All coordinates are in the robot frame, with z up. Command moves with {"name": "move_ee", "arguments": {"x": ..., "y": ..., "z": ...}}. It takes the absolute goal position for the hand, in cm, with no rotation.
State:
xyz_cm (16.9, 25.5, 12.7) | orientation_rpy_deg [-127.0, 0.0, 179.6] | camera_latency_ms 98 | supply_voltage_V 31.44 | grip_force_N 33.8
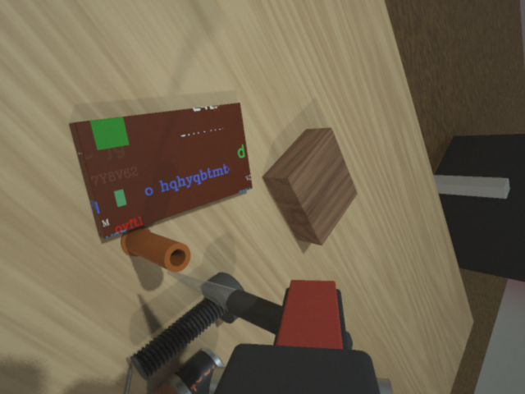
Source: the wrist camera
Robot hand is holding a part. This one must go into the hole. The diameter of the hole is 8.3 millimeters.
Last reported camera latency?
98 ms
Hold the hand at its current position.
{"name": "move_ee", "arguments": {"x": 16.9, "y": 25.5, "z": 12.7}}
